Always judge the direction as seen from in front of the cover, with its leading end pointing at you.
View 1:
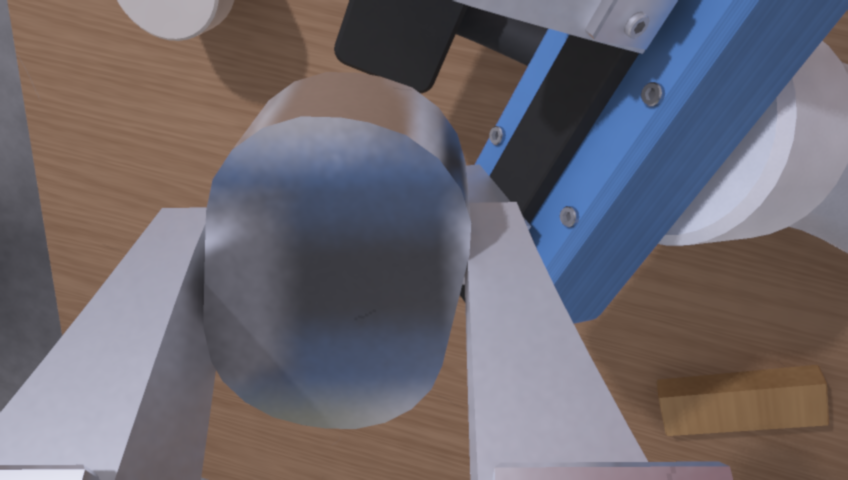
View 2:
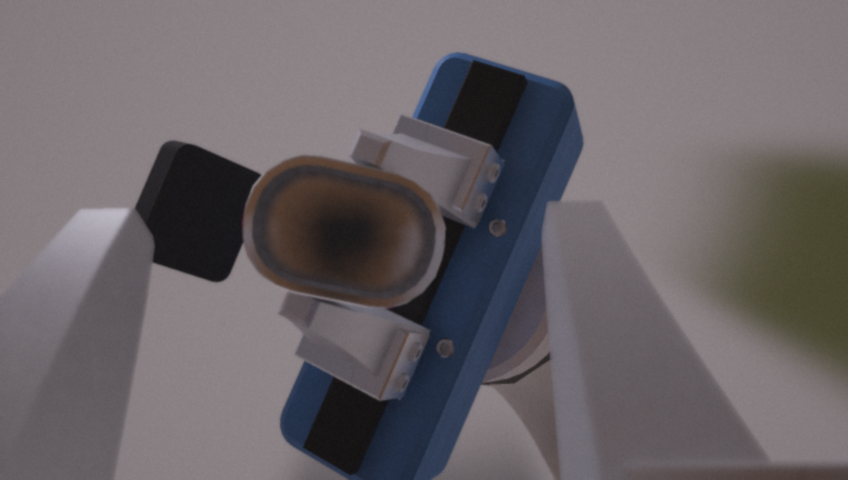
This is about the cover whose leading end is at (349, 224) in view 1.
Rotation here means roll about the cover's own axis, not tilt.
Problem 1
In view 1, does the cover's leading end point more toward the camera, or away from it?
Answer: Away
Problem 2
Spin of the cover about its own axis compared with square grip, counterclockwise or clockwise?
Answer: Counterclockwise
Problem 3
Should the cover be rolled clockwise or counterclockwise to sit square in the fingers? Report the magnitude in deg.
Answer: 12° clockwise
